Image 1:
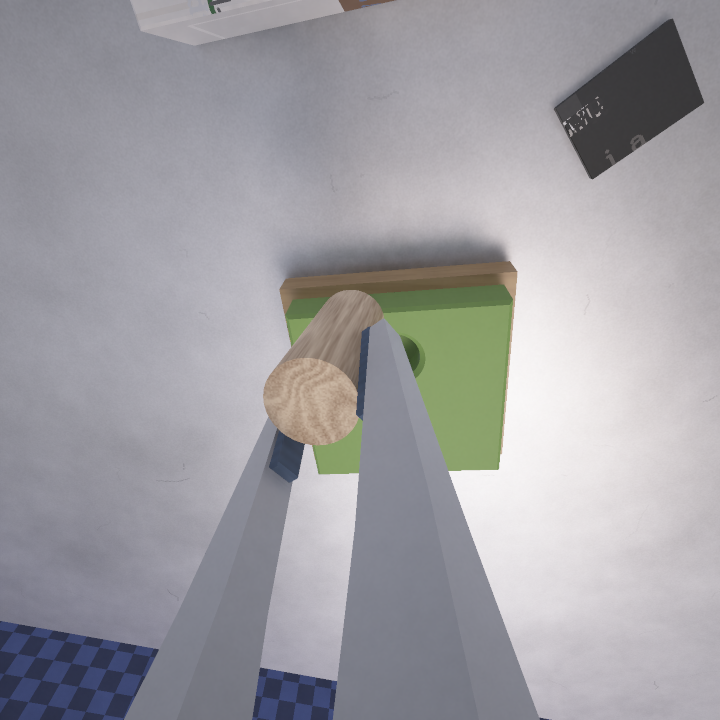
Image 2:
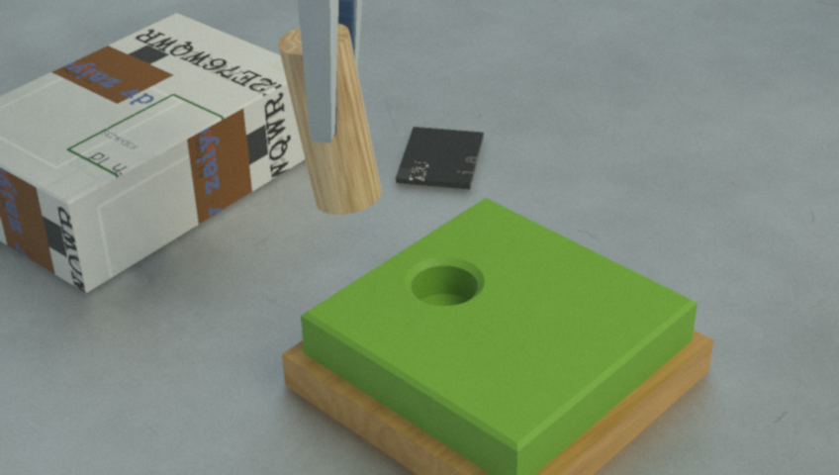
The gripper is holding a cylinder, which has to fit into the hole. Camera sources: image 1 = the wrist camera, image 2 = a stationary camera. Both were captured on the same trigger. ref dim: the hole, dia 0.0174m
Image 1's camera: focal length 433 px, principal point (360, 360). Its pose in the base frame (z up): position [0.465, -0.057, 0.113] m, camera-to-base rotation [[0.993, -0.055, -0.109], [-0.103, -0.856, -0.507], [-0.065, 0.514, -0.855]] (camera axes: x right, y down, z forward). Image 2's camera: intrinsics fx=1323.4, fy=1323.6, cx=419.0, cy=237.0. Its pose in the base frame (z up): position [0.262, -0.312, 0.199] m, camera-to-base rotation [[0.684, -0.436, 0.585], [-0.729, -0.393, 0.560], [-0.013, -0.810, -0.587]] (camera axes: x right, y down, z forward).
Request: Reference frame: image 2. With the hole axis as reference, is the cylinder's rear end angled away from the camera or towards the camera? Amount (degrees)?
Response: Away, 2.8°
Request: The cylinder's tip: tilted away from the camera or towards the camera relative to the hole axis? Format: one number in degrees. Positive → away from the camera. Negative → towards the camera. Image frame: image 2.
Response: -2.8
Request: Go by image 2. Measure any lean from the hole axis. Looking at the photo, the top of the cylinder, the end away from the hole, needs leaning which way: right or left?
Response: right
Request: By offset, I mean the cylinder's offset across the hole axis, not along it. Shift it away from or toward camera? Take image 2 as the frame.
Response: Toward
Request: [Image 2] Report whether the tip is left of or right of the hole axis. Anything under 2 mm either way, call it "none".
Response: Left
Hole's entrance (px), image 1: (393, 359)
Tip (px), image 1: (352, 321)
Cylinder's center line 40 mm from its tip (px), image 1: (317, 391)
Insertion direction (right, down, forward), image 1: [0.07, -0.51, 0.86]
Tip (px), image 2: (348, 196)
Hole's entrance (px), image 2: (444, 280)
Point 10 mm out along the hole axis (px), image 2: (444, 249)
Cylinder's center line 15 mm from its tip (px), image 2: (337, 145)
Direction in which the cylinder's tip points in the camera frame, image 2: [0.16, 0.82, 0.54]
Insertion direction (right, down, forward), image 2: [0.01, 0.81, 0.59]
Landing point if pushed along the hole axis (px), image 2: (351, 258)
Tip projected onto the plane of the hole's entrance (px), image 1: (357, 292)
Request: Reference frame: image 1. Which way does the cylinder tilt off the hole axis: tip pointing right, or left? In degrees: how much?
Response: Right, 4.9°
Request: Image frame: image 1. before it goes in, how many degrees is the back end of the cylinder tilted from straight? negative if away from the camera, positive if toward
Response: +7.1°
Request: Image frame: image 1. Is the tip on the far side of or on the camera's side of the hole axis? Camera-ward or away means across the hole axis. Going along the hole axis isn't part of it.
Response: Camera's side
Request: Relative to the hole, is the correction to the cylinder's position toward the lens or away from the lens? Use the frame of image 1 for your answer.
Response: Away from the lens
